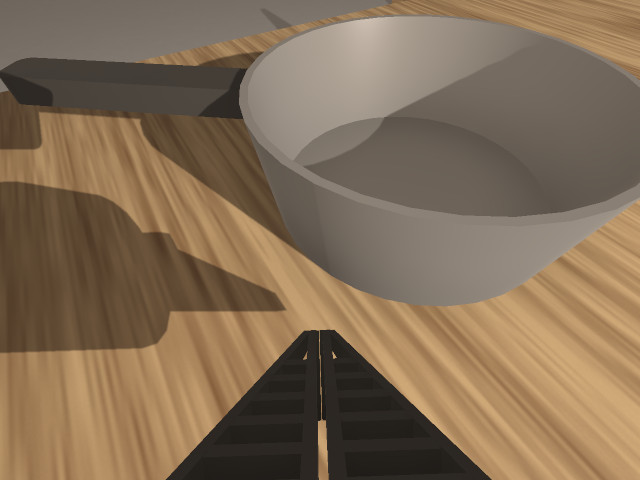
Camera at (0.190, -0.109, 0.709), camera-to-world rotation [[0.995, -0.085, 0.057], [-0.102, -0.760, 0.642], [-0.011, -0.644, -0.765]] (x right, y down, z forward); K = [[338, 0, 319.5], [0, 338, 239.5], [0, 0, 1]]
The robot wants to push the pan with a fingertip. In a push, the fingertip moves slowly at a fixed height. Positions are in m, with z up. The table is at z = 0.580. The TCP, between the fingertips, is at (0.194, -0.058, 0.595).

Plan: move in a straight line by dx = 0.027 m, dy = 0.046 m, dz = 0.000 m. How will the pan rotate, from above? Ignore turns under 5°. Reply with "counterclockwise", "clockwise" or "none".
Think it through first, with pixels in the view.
The push goes from (319, 336) to (368, 233).
In the view, it goes mostly up.
The center of mass is at (405, 156). Projected to the push's height, it's at (402, 167).
The push's line passes through the center of mass.
Pushing up, through the center of mass, slides it with almost no turn.
Answer: none
